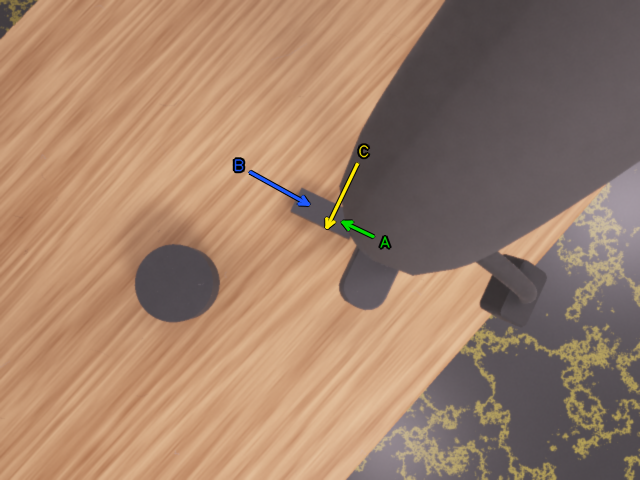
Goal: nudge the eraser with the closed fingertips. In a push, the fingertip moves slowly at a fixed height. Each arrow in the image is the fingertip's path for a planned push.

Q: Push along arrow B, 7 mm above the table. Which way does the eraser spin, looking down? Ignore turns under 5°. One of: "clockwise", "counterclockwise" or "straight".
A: straight
